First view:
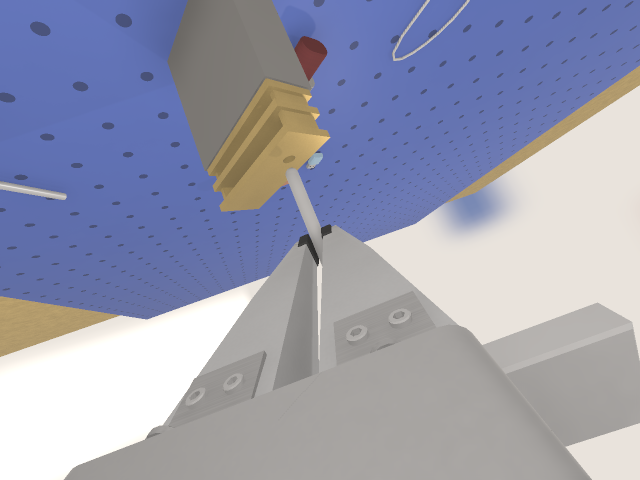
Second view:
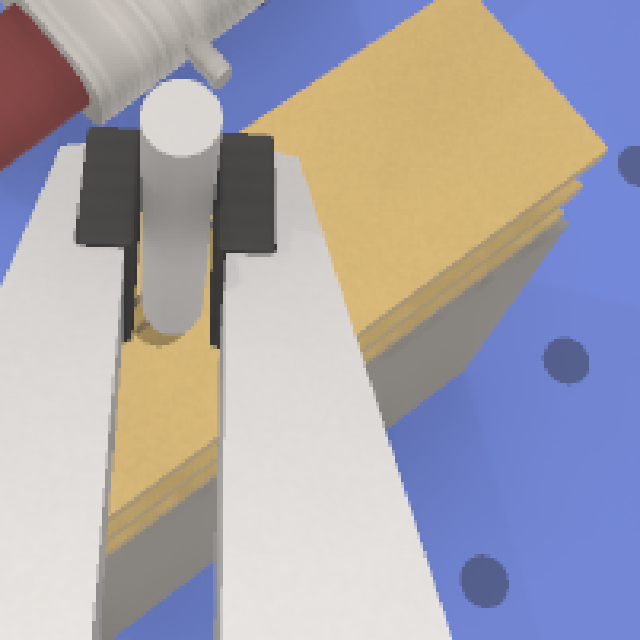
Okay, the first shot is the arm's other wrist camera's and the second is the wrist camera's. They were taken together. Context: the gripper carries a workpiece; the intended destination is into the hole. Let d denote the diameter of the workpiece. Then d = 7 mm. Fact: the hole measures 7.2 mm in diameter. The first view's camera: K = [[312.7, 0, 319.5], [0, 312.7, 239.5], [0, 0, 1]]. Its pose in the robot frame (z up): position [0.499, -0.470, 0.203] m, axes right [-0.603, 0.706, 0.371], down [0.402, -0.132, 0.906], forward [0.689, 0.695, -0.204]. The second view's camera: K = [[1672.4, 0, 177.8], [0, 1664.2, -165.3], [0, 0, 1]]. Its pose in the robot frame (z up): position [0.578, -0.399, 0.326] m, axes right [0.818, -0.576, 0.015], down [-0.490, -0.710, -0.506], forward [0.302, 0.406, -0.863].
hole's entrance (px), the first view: (289, 159)
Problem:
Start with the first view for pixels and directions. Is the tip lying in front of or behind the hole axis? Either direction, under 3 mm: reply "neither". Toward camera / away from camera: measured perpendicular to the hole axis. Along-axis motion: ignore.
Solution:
neither
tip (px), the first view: (289, 168)
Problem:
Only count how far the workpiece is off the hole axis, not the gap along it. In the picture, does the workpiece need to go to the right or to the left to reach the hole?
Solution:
It needs to go to the right.
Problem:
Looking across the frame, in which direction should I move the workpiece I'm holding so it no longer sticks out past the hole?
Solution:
To the right.
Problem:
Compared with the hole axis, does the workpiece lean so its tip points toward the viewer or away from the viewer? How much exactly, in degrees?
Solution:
0 deg
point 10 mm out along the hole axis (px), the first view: (295, 175)
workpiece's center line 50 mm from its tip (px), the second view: (178, 170)
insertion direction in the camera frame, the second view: [-0.02, 0.51, 0.86]
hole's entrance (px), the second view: (159, 315)
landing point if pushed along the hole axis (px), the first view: (286, 160)
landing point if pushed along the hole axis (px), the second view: (171, 322)
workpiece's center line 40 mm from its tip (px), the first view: (317, 235)
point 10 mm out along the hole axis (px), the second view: (159, 293)
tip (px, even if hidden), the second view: (172, 311)
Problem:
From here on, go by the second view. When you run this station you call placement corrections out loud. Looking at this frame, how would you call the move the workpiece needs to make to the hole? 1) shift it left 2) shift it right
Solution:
1
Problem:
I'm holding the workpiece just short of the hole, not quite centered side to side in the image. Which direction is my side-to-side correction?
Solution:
Leftward.
